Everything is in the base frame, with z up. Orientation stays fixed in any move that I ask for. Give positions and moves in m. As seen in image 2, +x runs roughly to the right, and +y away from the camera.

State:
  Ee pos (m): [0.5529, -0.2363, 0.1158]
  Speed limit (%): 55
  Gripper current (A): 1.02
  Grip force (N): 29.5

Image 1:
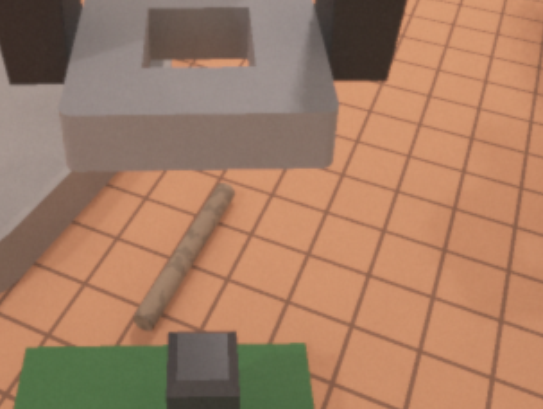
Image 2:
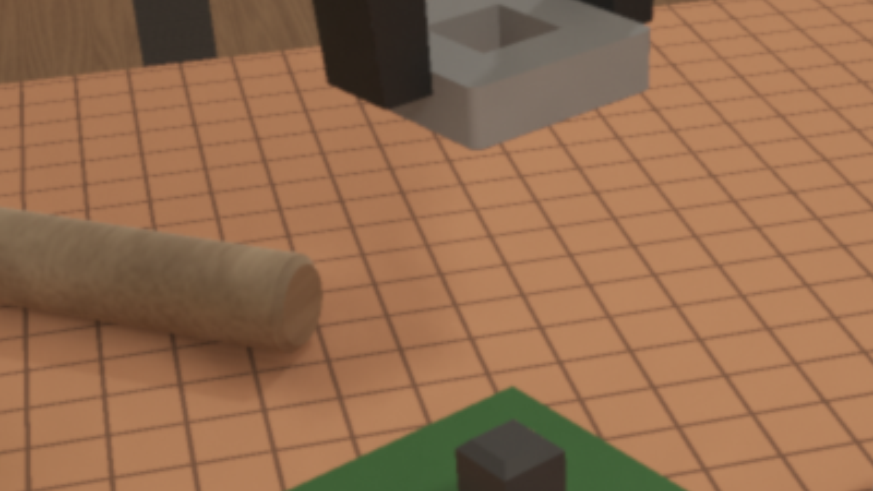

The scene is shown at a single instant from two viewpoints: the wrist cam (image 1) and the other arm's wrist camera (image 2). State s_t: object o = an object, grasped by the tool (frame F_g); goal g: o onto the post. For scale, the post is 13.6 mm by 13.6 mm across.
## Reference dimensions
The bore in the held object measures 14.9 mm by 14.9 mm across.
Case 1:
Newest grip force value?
29.5 N

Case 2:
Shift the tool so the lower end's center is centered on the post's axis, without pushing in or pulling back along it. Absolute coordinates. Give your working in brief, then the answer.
Now at [0.5529, -0.2363, 0.1158]
Move by [-0.0001, -0.0001, 0.0000]
x: 0.5529 - 0.0001 = 0.5528
y: -0.2363 - 0.0001 = -0.2364
z: 0.1158 + 0.0000 = 0.1158
Final answer: [0.5528, -0.2364, 0.1158]

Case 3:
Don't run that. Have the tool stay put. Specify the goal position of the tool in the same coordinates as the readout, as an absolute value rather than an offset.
[0.5529, -0.2363, 0.1158]
